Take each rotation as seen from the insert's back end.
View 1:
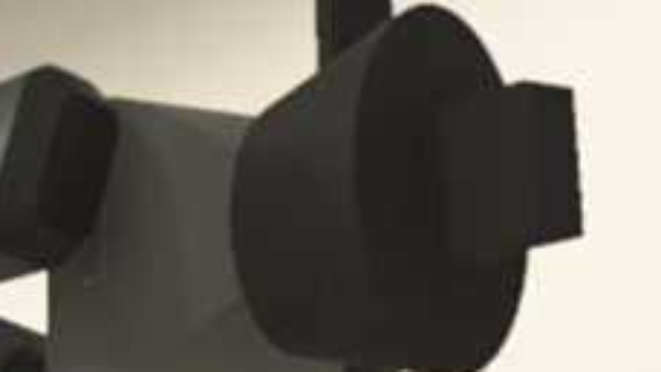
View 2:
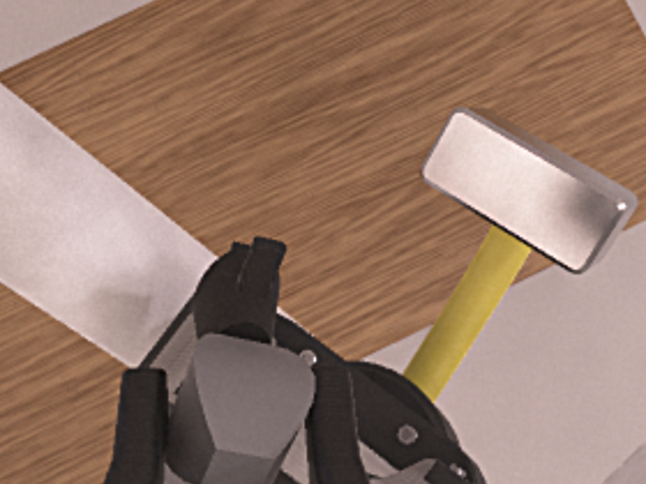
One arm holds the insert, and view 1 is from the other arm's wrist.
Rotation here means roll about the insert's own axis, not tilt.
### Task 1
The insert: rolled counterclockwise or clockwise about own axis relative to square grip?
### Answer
Clockwise
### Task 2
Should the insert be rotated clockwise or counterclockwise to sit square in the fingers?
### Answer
Counterclockwise
